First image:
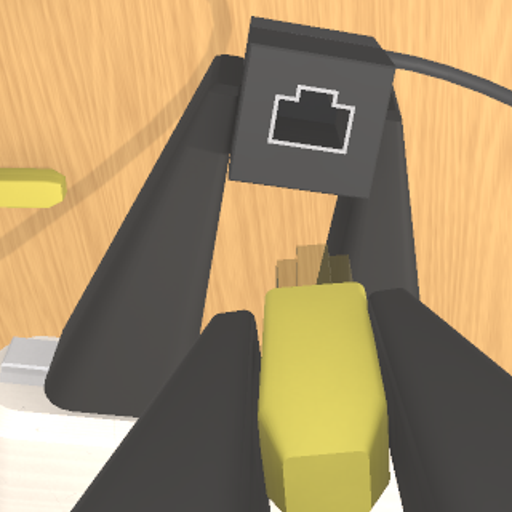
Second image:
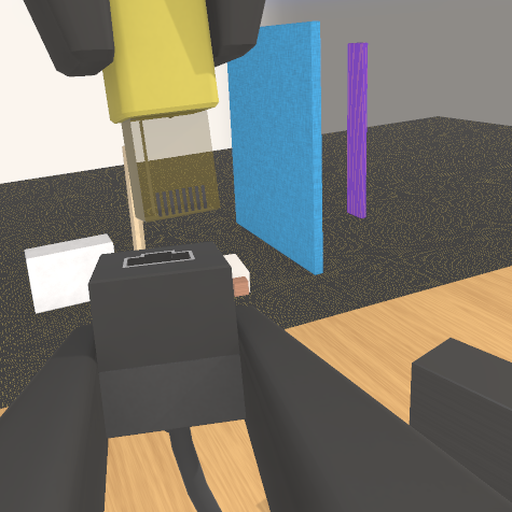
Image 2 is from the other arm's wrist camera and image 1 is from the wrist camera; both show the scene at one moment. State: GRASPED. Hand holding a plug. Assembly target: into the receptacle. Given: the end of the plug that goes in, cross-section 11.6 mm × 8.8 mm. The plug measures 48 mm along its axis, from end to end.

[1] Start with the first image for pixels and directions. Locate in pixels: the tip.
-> (313, 275)
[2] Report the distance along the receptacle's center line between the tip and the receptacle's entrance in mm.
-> 11.1 mm
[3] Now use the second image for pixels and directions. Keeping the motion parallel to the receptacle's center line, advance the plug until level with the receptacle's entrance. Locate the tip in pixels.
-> (184, 285)
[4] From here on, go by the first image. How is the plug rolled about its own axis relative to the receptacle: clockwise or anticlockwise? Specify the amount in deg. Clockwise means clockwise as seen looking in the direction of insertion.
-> anticlockwise, 14 deg
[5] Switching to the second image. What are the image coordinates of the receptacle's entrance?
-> (158, 258)
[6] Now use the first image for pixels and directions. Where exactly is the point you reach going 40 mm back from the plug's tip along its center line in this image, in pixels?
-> (324, 438)
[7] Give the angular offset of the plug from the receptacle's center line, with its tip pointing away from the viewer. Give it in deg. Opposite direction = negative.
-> 1
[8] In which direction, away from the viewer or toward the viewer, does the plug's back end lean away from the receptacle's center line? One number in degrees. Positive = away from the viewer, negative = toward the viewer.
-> -1
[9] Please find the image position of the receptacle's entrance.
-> (311, 124)
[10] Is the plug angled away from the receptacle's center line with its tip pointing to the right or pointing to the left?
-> right
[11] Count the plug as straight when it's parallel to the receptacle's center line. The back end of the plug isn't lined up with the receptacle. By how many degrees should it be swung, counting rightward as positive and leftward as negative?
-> +2°
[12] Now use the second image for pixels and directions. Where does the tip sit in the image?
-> (177, 214)
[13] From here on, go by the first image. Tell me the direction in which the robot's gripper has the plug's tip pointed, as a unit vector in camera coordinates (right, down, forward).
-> [-0.07, -0.25, 0.97]
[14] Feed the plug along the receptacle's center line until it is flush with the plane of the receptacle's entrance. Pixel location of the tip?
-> (309, 245)
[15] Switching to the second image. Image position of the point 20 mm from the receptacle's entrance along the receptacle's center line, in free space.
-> (147, 156)
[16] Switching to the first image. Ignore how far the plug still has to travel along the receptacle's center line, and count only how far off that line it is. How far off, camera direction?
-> 21.8 mm too far from the camera.
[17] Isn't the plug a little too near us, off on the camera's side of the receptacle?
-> No
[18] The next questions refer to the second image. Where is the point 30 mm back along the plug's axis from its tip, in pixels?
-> (148, 13)
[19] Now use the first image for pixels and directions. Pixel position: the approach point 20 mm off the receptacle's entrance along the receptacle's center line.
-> (320, 164)
